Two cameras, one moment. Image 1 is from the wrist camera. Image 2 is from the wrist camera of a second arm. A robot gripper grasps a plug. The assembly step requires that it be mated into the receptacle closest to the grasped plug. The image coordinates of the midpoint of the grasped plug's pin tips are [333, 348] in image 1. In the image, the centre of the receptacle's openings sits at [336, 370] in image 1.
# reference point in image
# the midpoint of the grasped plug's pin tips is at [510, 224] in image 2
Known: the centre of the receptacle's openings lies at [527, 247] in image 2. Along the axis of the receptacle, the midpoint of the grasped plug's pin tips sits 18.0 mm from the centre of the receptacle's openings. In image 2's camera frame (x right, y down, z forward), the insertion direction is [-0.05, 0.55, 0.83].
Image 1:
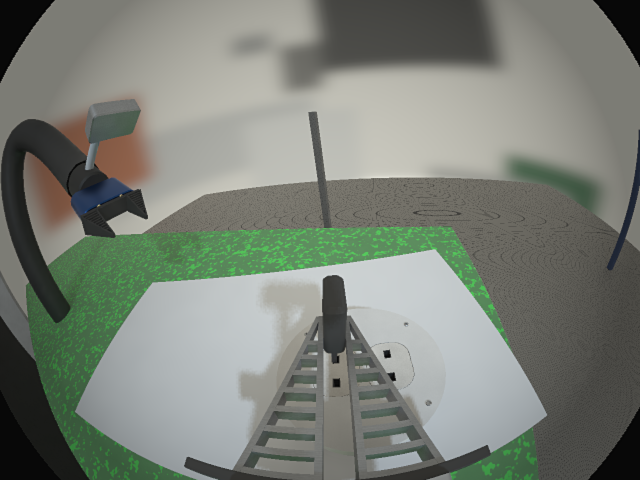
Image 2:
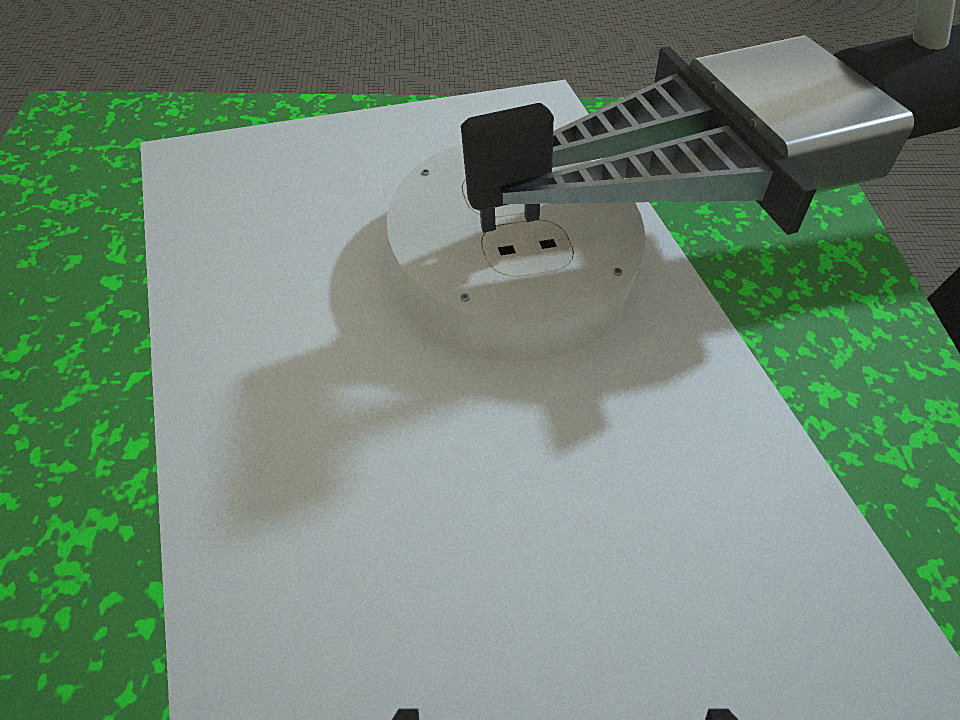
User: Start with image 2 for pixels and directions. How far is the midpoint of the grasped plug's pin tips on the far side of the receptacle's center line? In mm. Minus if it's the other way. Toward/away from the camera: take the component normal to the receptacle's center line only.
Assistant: -4
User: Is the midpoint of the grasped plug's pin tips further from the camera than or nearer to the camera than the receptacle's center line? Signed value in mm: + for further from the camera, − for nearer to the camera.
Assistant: -4
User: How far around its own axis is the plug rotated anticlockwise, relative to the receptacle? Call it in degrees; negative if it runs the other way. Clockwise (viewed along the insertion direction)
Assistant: 1
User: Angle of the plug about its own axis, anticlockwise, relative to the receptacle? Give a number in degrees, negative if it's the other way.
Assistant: 1
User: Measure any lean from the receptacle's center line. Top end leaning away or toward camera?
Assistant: away
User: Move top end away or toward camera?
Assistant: toward
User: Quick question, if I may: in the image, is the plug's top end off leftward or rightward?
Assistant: It is off 7° leftward.
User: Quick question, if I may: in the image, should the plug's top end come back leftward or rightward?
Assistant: It should come back 7° rightward.
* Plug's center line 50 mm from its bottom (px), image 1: [333, 298]
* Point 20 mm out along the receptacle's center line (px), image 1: [333, 358]
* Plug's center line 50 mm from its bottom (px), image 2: [507, 130]
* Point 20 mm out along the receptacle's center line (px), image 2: [532, 217]
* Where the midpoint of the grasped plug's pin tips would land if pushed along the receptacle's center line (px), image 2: [507, 250]
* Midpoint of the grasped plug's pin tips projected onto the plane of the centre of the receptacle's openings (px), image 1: [335, 359]
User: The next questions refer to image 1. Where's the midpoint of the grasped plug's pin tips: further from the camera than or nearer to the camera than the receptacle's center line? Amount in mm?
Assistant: Further, 11 mm
